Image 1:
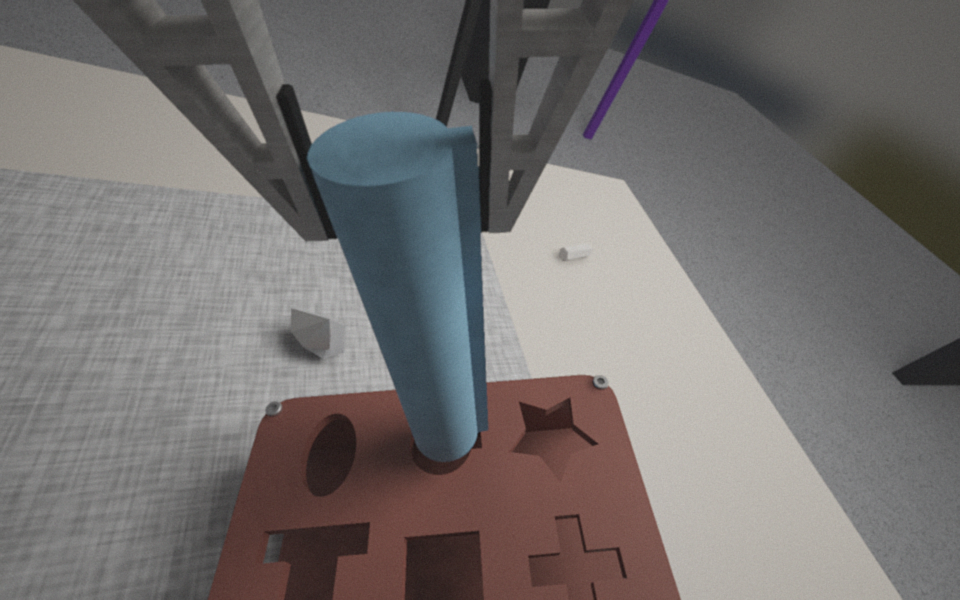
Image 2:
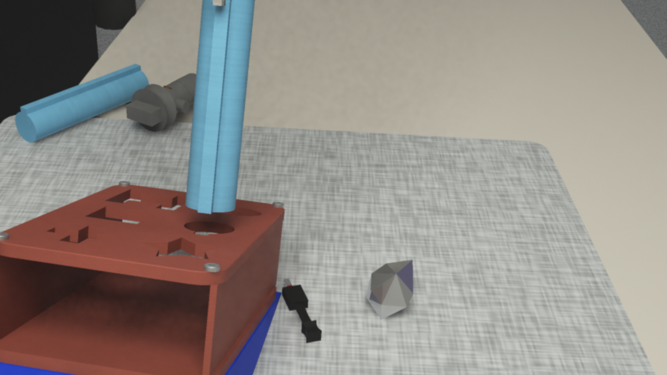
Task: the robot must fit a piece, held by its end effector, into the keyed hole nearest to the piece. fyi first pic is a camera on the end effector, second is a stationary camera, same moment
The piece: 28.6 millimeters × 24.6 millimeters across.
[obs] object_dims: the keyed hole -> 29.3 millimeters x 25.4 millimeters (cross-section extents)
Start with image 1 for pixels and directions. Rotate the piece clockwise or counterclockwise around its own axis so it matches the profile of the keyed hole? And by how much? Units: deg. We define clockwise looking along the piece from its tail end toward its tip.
5 degrees clockwise

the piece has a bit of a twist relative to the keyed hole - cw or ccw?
ccw

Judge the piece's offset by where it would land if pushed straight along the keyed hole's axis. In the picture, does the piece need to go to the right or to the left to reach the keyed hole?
It needs to go to the left.
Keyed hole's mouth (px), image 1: (440, 442)
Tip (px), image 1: (445, 429)
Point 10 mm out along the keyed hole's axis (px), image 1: (438, 432)
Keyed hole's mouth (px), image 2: (209, 227)
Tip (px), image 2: (210, 206)
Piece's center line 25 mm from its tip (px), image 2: (214, 156)
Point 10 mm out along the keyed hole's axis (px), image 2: (211, 208)
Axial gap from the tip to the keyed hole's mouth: 11.5 mm
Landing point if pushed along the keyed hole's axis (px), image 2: (208, 228)
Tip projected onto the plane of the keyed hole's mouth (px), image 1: (448, 441)

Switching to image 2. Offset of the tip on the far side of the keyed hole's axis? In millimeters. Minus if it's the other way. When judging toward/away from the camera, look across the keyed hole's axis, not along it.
-3.1
